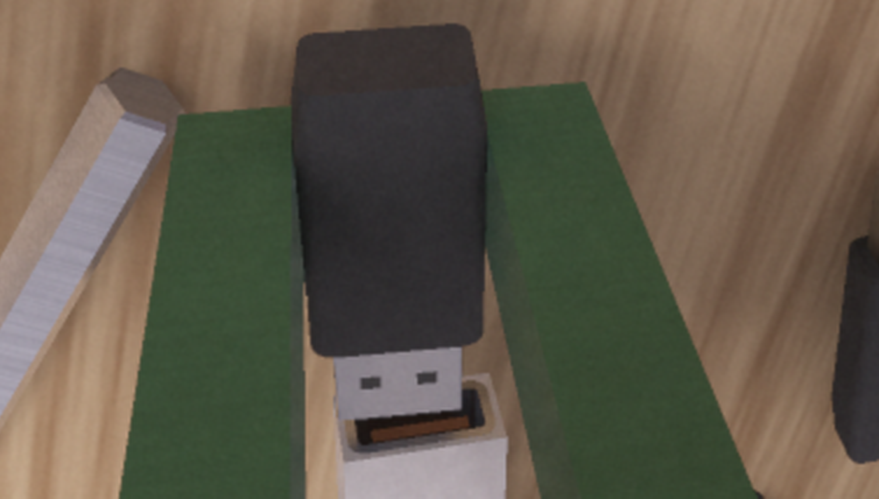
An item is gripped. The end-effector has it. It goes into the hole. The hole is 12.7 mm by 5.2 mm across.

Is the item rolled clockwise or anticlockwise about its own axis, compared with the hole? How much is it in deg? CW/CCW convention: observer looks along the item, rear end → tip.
clockwise, 5°

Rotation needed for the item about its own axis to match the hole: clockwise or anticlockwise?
anticlockwise

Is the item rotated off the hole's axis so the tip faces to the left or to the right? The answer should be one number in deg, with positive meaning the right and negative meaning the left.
0

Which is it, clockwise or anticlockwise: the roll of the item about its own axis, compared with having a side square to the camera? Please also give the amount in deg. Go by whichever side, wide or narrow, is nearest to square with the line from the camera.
anticlockwise, 3°

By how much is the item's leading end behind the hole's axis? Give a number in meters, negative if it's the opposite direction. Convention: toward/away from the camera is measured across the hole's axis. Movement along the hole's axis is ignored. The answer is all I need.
-0.0011

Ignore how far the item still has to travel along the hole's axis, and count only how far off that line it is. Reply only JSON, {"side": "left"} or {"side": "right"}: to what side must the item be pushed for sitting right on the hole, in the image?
{"side": "right"}

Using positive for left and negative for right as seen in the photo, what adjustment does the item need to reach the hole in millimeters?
-2.0 mm

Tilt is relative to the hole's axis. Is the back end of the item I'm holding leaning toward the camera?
Yes.

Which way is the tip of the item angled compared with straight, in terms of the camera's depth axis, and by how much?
Away from the camera, 7°

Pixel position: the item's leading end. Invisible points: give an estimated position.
(398, 396)

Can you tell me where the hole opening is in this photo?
(418, 416)

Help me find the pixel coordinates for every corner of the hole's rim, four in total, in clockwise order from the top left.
(351, 405), (476, 387), (487, 427), (358, 446)

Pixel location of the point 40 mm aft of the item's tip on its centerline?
(387, 101)

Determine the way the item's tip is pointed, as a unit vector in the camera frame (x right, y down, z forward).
[-0.01, 0.78, 0.63]

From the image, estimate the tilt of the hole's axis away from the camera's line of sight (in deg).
41°

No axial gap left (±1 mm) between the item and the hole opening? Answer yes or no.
no

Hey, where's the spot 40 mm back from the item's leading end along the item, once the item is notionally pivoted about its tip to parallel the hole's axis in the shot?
(391, 63)

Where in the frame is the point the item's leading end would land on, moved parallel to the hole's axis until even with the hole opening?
(398, 425)
